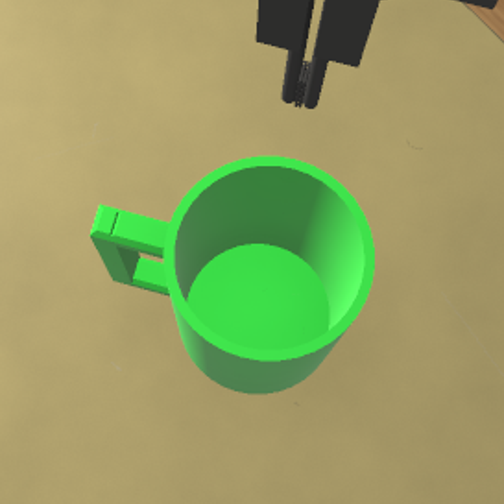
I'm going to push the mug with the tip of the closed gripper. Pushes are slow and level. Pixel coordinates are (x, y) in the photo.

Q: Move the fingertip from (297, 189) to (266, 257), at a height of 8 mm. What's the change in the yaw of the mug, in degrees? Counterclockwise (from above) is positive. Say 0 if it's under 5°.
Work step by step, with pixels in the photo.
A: In the photo, it goes mostly down.
The center of mass is at (245, 288). Projected to the push's height, it's at (243, 307).
The push's line passes through the center of mass.
Pushing down, through the center of mass, slides it with almost no turn.
Answer: 0
